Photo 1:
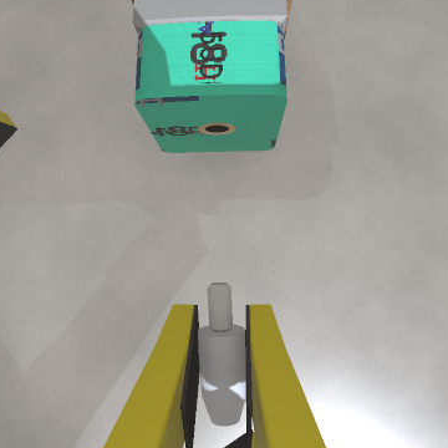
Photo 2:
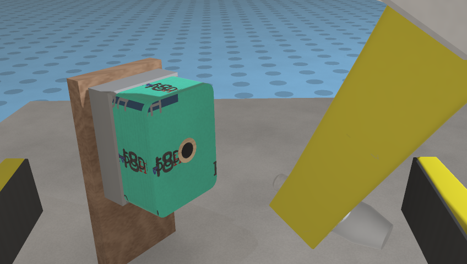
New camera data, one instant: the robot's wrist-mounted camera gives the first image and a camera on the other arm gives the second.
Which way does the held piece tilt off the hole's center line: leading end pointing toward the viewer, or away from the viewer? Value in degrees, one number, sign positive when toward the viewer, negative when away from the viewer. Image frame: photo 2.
6
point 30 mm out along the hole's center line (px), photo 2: [258, 174]
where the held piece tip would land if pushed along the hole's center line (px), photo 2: [187, 150]
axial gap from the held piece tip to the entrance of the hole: 36 mm
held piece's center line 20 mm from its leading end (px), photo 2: [337, 211]
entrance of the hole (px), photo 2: [187, 150]
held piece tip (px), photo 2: [276, 180]
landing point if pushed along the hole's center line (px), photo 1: [216, 128]
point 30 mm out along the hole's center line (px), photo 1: [218, 255]
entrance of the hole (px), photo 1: [217, 128]
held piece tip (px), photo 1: [219, 283]
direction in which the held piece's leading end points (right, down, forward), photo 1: [-0.04, -0.99, -0.17]
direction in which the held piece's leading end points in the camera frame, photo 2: [-0.79, -0.37, 0.49]
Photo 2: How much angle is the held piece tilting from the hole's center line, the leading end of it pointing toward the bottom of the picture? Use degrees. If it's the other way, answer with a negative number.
-8
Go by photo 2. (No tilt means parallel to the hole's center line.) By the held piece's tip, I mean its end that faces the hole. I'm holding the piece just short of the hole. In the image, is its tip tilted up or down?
Up
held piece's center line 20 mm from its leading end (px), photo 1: [222, 366]
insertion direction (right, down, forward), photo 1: [-0.02, -1.00, 0.00]
